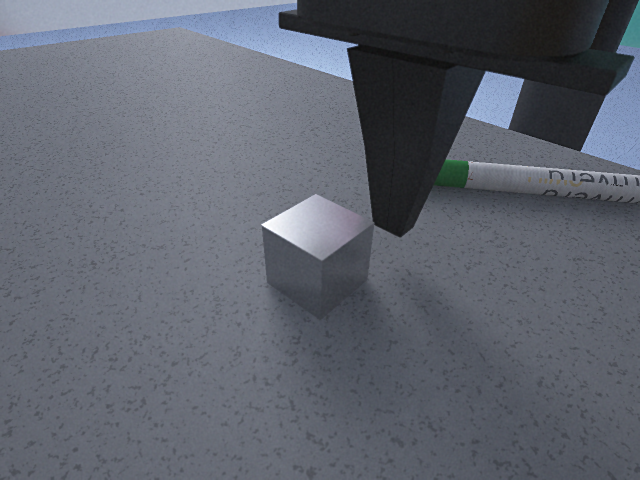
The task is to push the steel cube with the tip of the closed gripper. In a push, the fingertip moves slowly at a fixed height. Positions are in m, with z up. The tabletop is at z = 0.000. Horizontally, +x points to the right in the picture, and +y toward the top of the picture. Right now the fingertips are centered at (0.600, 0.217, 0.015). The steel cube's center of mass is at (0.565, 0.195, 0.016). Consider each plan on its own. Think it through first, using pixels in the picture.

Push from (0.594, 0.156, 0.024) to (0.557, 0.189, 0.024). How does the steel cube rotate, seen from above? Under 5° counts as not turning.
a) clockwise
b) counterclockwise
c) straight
Center of mass: (317, 254)
Path: (405, 312) to (297, 247)
Looking along the push, its line passes 0.010 m left of the center of mass.
Pushing on the left turns it clockwise.
Answer: a

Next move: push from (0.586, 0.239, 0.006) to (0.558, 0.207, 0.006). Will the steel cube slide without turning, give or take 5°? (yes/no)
Center of mass: (317, 254)
Path: (357, 216) to (301, 254)
Looking along the push, its line passes 0.013 m right of the center of mass.
Pushing on the right turns it counterclockwise.
Answer: no

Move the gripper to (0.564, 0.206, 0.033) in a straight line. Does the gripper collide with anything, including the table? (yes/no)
Path of the gripper's tip: (392, 227) to (316, 206)
Height above the table: 0.015 m to 0.033 m
After 0.024 m, a finger hits the steel cube at (328, 201).
Answer: yes

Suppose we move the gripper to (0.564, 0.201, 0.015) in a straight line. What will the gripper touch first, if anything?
Path of the gripper's tip: (392, 227) to (314, 247)
Height above the table: 0.015 m to 0.015 m
After 0.019 m, a finger hits the steel cube at (330, 201).
Answer: The steel cube
